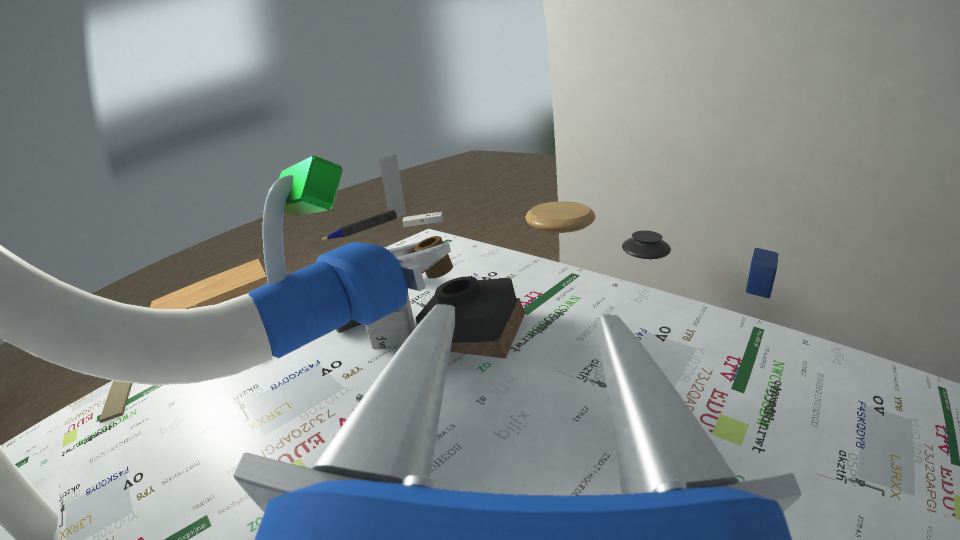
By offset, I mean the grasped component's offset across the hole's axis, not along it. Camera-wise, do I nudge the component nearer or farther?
nearer

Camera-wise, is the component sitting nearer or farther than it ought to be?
farther

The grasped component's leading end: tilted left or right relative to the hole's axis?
right

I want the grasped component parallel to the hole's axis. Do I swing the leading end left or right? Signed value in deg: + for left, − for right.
+5

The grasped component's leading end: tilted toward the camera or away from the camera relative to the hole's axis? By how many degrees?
3° away
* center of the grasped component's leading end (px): (440, 270)
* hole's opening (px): (456, 286)
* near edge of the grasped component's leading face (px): (441, 276)
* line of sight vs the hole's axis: 67°
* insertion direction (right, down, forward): [0.26, 0.89, 0.39]
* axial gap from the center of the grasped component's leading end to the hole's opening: 1.46 cm
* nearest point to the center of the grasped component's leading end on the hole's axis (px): (451, 271)
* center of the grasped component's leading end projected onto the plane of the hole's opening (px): (445, 286)
